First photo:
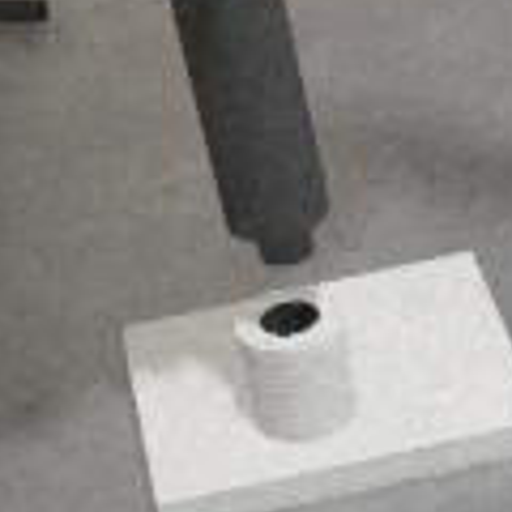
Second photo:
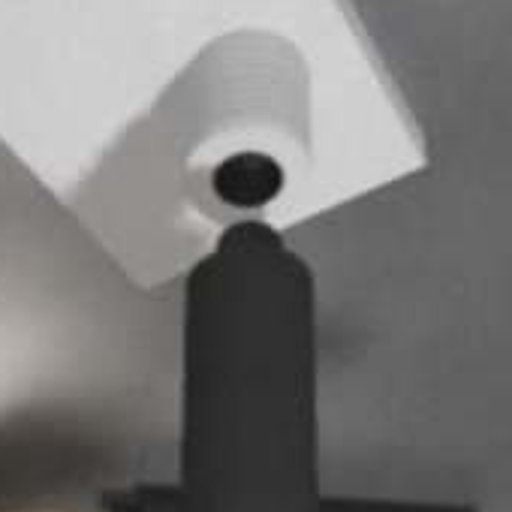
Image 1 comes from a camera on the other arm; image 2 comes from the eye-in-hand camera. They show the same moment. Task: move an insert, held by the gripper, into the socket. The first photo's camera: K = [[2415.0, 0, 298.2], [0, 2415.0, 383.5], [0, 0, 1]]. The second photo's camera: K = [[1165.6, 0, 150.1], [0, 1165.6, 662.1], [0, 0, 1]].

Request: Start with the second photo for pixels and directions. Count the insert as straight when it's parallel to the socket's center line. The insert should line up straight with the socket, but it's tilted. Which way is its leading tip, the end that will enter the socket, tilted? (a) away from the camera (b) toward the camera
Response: b
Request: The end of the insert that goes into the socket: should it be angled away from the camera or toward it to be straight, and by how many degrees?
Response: Away from the camera, 3°
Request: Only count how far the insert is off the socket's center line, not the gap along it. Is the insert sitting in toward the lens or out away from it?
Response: in
